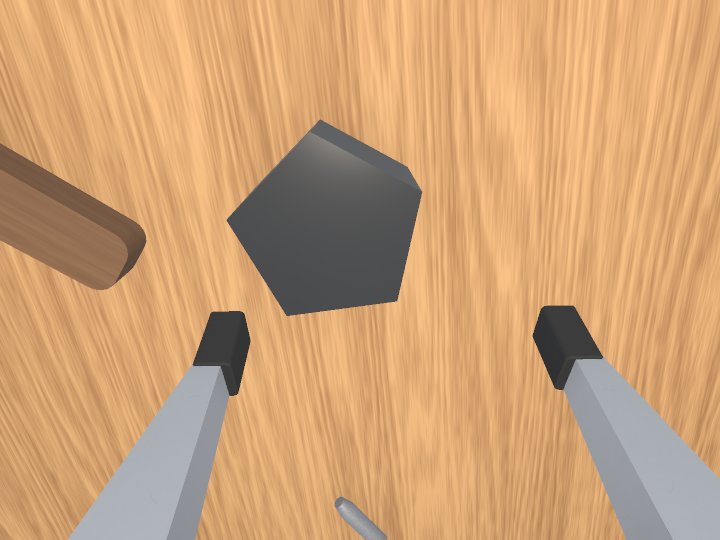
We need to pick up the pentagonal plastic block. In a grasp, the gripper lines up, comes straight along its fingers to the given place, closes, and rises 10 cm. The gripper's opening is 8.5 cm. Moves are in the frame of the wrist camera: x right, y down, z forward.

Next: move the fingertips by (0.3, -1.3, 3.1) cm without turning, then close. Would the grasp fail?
Yes

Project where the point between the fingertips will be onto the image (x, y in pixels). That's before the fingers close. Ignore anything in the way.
(393, 278)

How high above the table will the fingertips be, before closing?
2.4 cm
